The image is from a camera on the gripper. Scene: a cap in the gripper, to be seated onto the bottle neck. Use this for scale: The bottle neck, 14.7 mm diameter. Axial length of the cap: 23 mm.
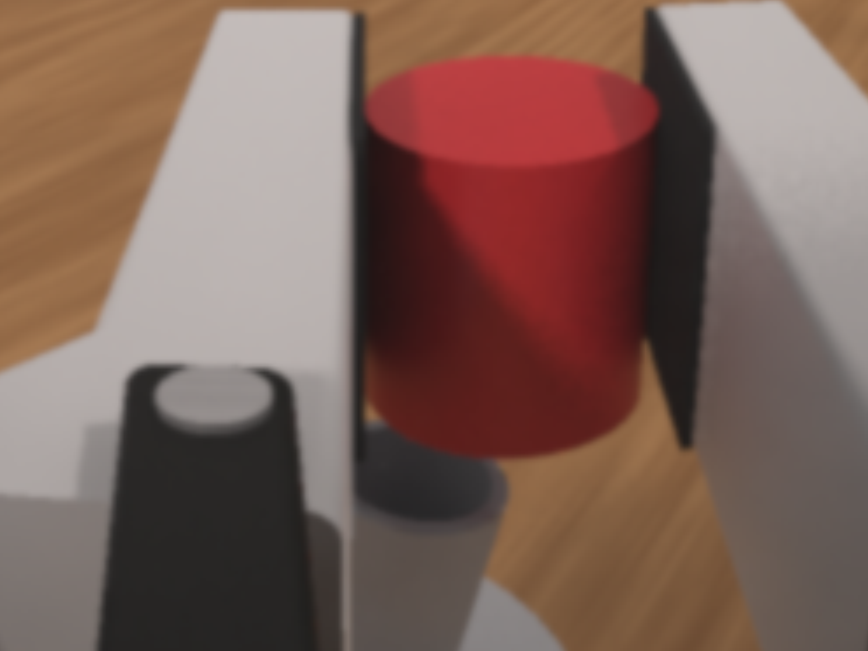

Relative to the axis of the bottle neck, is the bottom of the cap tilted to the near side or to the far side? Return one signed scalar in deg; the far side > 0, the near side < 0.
-0.4
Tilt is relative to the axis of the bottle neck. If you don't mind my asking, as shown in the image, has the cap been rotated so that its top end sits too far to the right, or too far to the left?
Its top end sits 11.6° too far to the left.
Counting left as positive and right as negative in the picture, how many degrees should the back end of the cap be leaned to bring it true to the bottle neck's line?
-11.6°
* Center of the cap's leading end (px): [503, 387]
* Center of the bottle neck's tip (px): [414, 472]
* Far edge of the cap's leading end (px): [519, 322]
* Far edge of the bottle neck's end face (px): [431, 422]
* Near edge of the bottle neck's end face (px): [396, 527]
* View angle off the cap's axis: 57.9°
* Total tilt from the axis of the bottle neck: 11.6°
